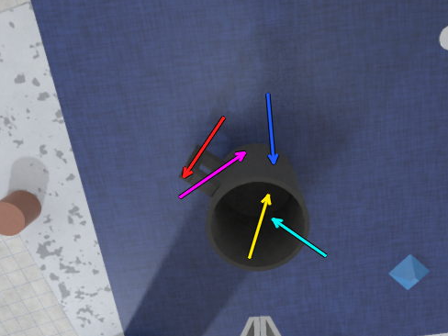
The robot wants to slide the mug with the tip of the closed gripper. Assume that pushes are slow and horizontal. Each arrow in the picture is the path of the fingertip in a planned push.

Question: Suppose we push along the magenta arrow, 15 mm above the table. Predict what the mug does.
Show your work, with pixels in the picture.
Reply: The push goes from [180, 197] to [244, 152].
In the picture, it goes mostly right.
The center of mass is at [250, 193]. Projected to the push's height, it's at [250, 183].
The push's line passes above the center of mass.
Pushing right, above the center of mass, turns it clockwise.
Answer: It slides, and turns clockwise by about 35° (seen from above).
